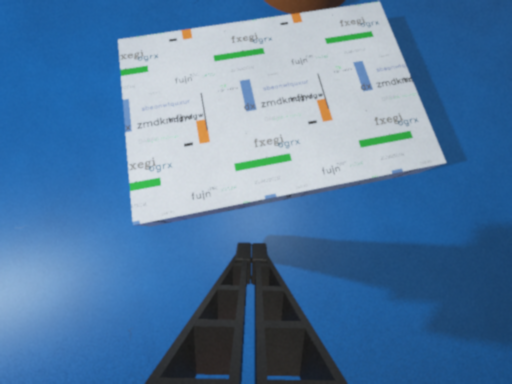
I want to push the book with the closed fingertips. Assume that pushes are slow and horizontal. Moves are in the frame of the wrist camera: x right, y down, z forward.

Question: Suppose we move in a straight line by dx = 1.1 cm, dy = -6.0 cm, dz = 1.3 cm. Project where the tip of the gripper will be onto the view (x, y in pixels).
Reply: (269, 154)

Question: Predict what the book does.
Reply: It slides along with almost no turn.

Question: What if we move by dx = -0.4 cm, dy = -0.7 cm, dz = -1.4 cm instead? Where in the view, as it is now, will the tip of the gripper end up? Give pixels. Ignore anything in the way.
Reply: (243, 248)
